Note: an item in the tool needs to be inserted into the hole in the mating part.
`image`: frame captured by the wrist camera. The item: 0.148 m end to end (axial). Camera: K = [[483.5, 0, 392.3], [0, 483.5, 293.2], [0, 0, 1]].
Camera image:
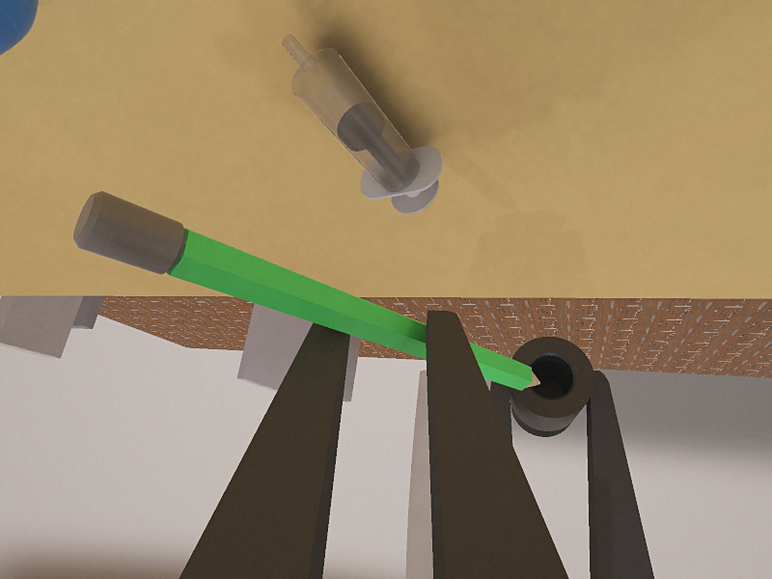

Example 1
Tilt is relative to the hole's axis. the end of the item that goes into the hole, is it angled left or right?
right

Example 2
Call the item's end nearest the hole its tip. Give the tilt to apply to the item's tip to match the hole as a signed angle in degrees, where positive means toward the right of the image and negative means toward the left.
-30°

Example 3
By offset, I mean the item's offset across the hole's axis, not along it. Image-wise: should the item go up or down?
Up

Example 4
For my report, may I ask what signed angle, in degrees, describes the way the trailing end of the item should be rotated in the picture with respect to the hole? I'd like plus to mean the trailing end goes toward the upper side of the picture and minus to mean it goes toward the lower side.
-2°

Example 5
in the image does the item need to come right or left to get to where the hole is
right

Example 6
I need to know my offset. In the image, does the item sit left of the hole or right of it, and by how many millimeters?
Left of it, 5.0 mm

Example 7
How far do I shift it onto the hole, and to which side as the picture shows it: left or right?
5.0 mm to the right
